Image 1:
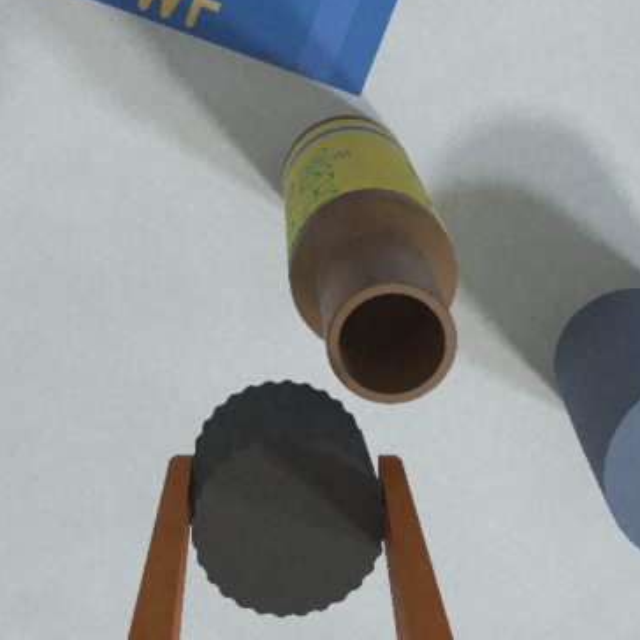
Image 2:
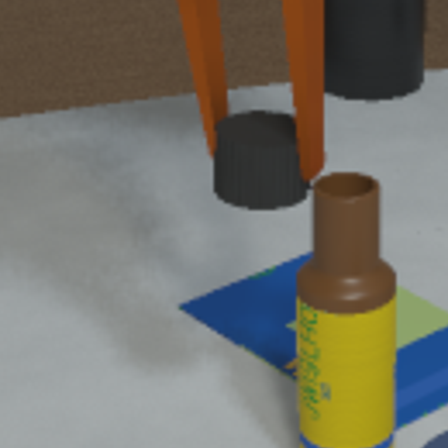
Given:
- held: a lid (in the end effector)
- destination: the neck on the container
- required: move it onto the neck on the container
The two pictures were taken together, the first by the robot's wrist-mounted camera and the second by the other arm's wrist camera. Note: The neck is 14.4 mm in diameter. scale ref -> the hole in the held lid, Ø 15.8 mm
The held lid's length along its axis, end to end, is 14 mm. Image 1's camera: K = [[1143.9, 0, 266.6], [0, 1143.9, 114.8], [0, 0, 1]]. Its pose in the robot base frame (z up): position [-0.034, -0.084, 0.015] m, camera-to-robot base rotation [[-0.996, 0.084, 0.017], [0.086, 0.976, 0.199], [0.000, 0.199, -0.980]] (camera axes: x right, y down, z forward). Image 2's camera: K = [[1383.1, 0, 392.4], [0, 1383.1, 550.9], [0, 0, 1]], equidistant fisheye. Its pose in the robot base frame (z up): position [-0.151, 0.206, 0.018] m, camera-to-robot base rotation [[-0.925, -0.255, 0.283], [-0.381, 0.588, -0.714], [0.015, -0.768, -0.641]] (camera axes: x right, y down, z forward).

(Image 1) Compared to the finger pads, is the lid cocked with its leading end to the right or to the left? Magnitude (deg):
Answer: left, 3.5°
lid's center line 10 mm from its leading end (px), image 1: (286, 508)
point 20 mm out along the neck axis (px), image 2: (345, 95)
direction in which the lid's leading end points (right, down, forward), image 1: [-0.06, -0.17, 0.98]
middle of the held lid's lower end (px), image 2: (261, 190)
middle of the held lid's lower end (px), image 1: (279, 463)
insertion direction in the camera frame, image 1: [0.00, -0.20, 0.98]
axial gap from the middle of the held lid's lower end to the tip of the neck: 2 mm
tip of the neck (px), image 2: (345, 185)
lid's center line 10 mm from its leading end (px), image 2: (263, 145)
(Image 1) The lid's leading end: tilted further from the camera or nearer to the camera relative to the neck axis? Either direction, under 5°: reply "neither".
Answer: neither
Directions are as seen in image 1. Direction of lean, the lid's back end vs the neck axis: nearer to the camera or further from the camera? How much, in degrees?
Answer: nearer, 1.4°
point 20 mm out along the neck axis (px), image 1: (415, 430)
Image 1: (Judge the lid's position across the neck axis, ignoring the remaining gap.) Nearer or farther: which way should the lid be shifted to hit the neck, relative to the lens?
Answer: Nearer
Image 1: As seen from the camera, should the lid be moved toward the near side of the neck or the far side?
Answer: near
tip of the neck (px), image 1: (391, 344)
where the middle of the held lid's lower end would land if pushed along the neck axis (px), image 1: (279, 455)
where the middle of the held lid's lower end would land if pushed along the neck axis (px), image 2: (261, 197)
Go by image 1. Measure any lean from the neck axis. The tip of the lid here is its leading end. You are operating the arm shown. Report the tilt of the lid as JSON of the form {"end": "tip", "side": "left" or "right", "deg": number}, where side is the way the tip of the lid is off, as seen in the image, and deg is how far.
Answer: {"end": "tip", "side": "left", "deg": 3.7}
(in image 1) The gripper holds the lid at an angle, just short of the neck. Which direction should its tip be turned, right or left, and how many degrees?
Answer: Right, 3.7 degrees
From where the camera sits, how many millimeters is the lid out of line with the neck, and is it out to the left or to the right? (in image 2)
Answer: 17 mm, to the left
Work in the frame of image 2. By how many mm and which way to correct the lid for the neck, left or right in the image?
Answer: 17 mm right
